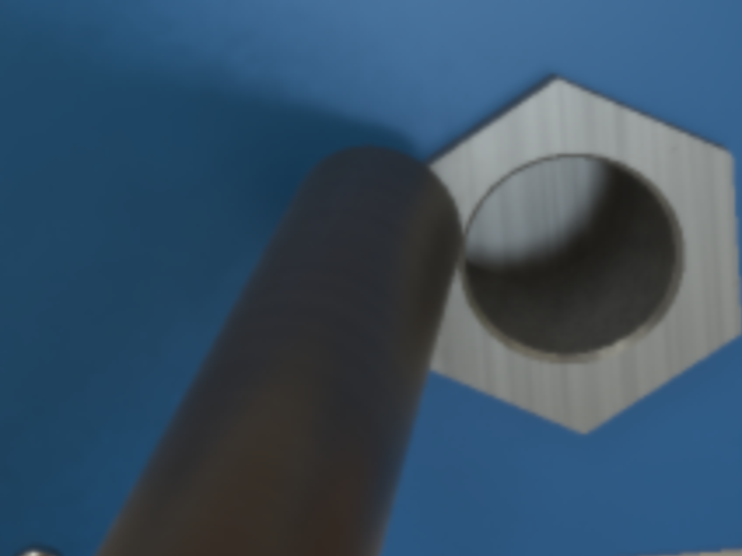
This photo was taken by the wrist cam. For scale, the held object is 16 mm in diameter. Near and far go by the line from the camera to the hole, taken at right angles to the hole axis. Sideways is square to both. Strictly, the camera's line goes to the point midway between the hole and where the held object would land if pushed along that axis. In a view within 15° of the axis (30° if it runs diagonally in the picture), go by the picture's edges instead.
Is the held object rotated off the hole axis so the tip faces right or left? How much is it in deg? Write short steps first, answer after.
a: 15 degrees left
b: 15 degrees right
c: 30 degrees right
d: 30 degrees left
Tip at (375, 227)
50 mm back along its center line: (260, 514)
If it were straight, that would be at (489, 532)
The difference has a component of 198.8 px left
At about 15.32 px/mm, that's 198.8 / 15.32 = 13.0 mm
Its rear end leans asin(13.0 / 50) = 15° that way, so its tip points right
Answer: b

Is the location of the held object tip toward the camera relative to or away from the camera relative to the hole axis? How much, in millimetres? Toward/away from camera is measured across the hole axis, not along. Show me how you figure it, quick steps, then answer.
Tip at (375, 227), hole at (571, 260)
Gap along the axis ≈ 2.5 mm
Pushed straight in, it lands at (371, 216)
Its miss has a component of 123.9 px toward the camera
Scale that way ≈ 9.95 px/mm
Offset = 123.9 / 9.95 = 12.5 mm
Answer: toward, 12.5 mm
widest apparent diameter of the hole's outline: 212 px
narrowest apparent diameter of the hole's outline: 195 px
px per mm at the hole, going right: 10.6
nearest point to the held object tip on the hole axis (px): (578, 270)
